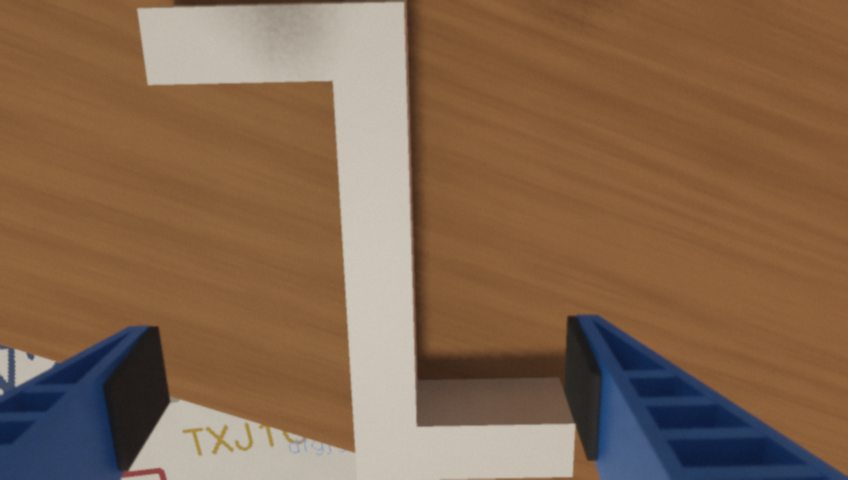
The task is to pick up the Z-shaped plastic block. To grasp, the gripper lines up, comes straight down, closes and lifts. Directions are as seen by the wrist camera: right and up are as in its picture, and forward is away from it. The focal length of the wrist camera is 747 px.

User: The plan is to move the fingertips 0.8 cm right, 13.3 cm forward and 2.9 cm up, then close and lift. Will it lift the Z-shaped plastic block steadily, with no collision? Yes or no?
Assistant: Yes

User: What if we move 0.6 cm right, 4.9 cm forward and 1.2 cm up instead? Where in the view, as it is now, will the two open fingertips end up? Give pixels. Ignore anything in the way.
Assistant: (262, 282) and (553, 275)

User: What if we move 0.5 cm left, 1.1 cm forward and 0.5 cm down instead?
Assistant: (160, 383) and (529, 374)

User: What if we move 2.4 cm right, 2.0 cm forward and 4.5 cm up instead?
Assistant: (319, 123) and (667, 113)

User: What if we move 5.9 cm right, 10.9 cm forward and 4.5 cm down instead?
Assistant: (466, 448) and (684, 443)

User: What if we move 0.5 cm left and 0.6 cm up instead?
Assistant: (140, 327) and (539, 317)

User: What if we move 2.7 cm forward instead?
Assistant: (209, 343) and (540, 335)
